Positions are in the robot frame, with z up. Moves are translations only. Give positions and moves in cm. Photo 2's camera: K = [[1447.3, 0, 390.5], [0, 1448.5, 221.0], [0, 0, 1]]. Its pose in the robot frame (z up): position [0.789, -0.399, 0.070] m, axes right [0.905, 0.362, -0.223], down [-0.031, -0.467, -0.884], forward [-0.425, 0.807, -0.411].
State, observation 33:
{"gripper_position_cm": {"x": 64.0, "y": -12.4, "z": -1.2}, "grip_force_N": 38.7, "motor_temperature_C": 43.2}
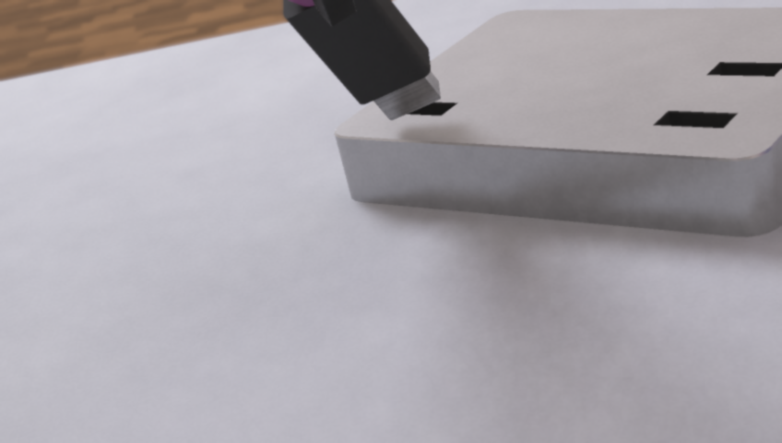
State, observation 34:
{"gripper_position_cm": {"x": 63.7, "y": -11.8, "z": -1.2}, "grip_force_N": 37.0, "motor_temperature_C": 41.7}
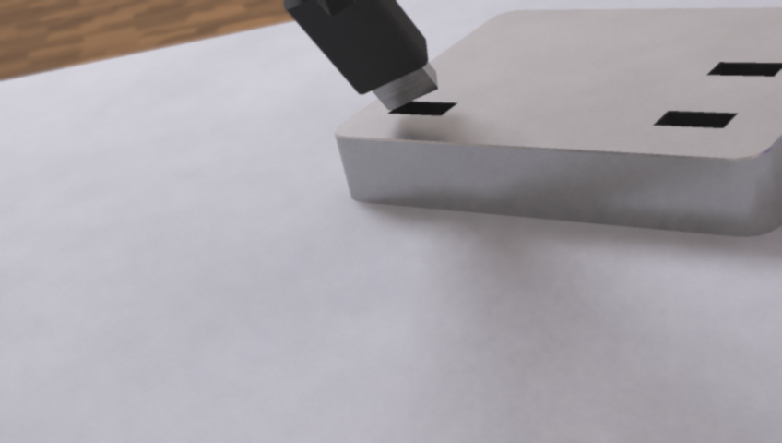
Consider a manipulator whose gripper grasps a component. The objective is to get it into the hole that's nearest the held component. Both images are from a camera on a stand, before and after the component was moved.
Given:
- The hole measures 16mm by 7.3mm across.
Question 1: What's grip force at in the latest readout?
37.0 N
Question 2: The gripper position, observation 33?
{"x": 64.0, "y": -12.4, "z": -1.2}
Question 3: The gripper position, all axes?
{"x": 63.7, "y": -11.8, "z": -1.2}
